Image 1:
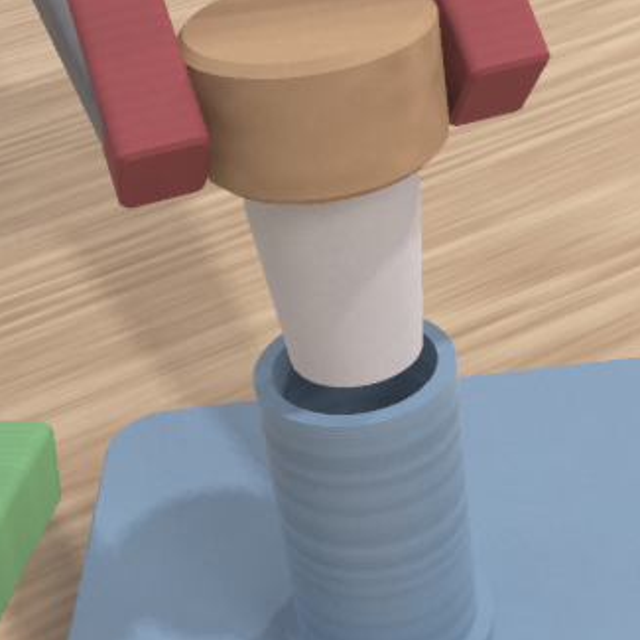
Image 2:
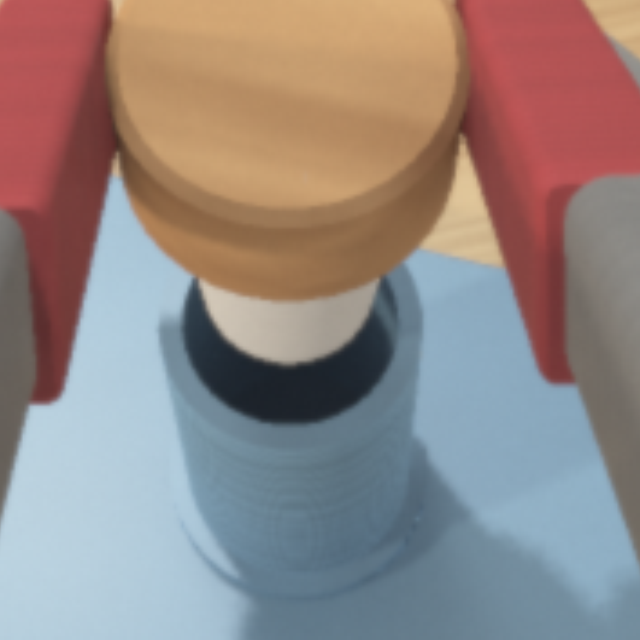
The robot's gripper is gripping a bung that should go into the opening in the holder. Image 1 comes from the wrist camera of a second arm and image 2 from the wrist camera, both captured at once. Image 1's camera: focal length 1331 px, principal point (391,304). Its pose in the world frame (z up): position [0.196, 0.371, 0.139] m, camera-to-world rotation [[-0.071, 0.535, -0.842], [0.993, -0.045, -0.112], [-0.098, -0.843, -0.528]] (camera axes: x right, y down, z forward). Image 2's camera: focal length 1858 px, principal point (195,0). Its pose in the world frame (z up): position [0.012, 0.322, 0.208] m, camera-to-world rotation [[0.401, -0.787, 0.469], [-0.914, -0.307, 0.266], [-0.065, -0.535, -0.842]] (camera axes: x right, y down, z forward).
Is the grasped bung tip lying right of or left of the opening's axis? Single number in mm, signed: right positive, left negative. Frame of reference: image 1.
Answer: 0.5
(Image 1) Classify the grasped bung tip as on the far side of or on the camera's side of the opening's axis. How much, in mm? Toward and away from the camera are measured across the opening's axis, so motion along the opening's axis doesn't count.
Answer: camera's side, 2.1 mm
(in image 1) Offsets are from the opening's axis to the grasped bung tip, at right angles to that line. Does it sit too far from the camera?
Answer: No.
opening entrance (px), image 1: (354,364)
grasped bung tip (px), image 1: (356,347)
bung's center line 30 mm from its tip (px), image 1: (317,101)
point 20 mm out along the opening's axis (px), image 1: (333,211)
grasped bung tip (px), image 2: (288,281)
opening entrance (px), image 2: (289,320)
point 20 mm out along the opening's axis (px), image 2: (284,223)
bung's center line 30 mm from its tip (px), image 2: (287,117)
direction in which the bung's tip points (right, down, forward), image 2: [0.05, 0.54, 0.84]
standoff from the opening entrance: 3.6 mm
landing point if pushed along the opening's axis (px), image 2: (289,298)
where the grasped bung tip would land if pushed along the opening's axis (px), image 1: (360,373)
